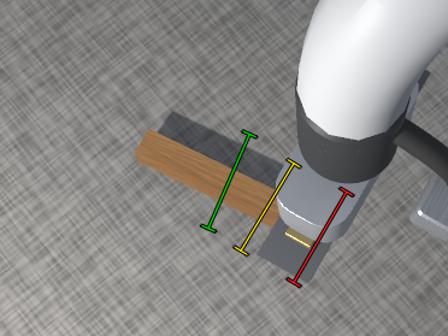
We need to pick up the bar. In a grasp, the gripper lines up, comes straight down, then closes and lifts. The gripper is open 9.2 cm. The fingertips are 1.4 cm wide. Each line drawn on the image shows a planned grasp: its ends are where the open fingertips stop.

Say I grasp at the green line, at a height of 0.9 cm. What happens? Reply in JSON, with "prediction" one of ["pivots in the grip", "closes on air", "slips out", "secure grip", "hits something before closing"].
{"prediction": "secure grip"}
